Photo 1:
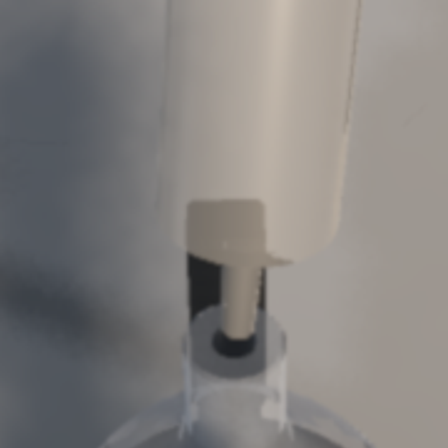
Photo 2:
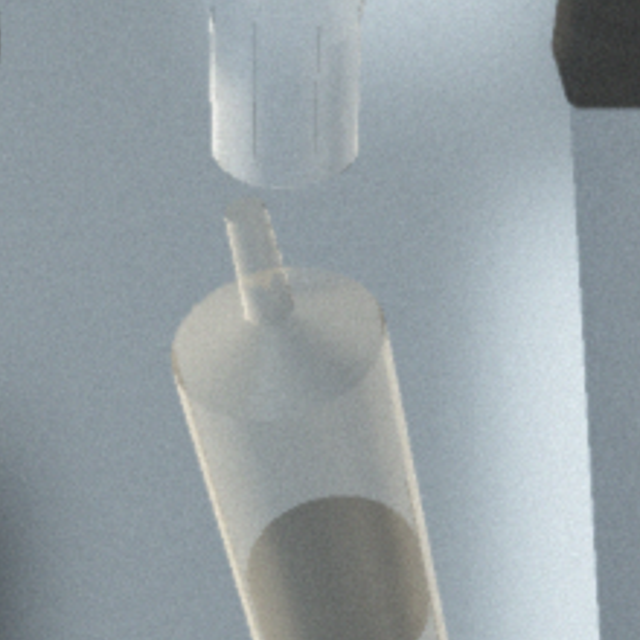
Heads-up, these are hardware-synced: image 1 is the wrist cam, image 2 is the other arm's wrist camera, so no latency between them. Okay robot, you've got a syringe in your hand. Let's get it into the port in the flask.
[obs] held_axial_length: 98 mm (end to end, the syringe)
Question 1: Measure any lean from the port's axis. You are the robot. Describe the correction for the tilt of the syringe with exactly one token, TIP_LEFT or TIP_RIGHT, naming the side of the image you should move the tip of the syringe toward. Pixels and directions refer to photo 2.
TIP_RIGHT

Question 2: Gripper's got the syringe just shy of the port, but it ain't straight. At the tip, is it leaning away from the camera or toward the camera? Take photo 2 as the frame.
Toward

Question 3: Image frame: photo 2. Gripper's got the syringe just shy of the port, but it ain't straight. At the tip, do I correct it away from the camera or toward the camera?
Away

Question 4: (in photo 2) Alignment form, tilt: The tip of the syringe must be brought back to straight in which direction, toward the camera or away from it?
The tip must be brought back 4.8° away from the camera.

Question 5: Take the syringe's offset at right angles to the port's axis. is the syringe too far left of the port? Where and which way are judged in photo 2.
yes
